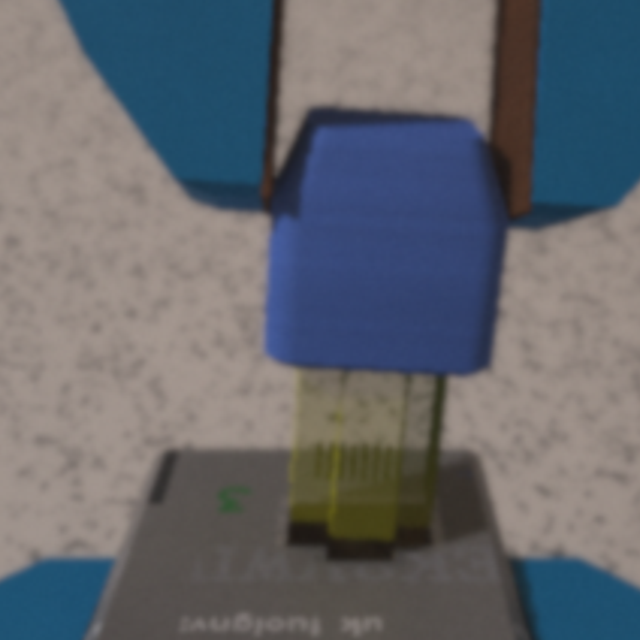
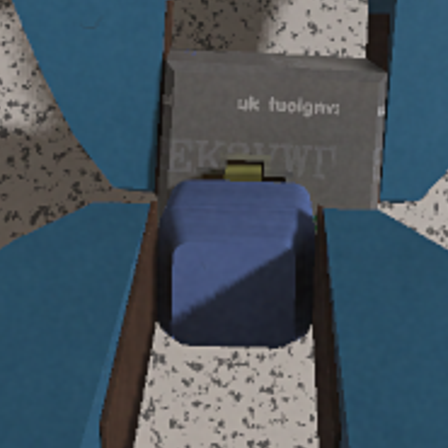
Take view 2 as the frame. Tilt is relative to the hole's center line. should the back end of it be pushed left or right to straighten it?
right
